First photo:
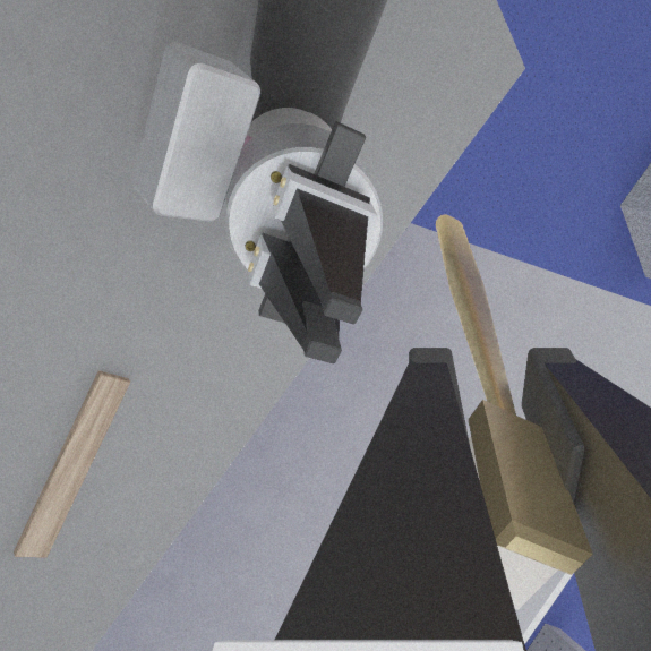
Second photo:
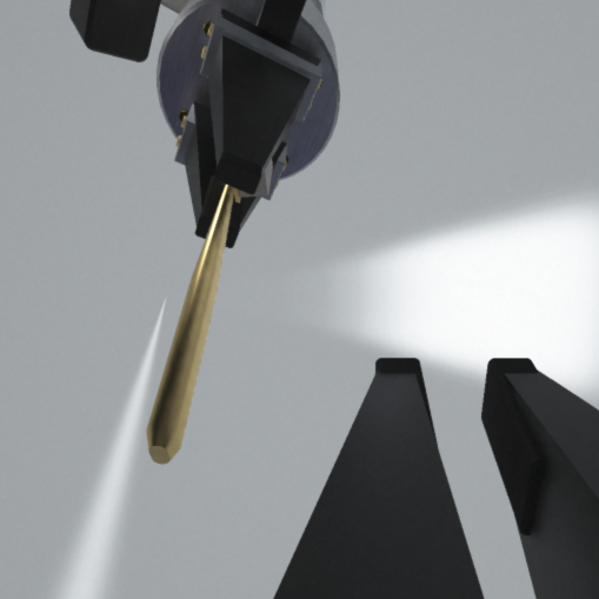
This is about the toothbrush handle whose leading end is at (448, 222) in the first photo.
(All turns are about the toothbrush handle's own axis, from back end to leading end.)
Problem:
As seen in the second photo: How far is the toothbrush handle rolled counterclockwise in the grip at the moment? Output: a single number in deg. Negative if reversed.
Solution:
28.3
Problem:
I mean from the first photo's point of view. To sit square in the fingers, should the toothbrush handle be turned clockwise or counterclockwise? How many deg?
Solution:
Counterclockwise, 28.3°
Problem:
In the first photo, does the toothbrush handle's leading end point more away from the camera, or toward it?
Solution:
Away
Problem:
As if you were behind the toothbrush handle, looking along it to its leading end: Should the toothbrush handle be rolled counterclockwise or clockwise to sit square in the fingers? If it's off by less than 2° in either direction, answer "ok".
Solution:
Counterclockwise
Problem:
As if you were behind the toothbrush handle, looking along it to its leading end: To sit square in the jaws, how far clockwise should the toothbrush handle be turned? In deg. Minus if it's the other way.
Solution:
-28.3
